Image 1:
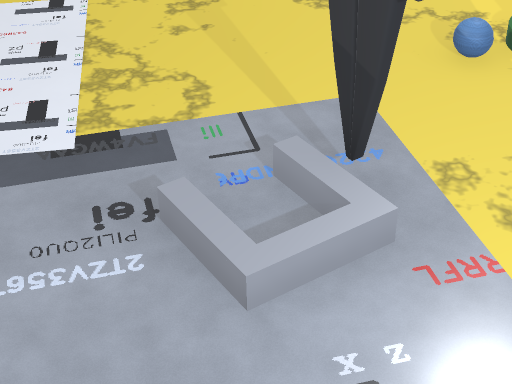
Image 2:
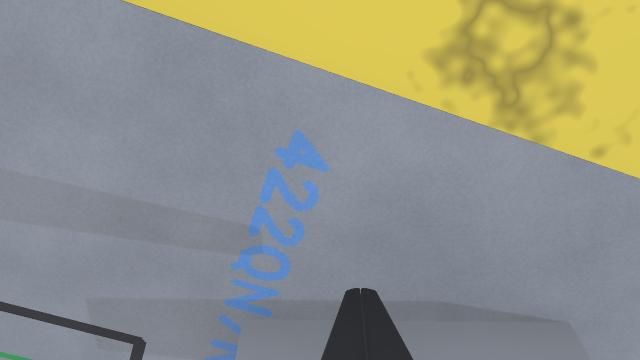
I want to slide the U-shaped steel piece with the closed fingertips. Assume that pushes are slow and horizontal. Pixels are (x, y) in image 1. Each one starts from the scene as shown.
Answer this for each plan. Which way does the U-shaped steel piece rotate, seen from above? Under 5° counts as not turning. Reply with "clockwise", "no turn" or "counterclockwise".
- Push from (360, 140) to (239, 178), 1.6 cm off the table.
counterclockwise
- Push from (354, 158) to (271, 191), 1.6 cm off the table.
counterclockwise
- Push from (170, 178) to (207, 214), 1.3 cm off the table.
counterclockwise
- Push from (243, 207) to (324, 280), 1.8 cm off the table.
counterclockwise
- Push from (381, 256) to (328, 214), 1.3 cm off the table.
counterclockwise
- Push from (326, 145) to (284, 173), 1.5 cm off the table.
counterclockwise
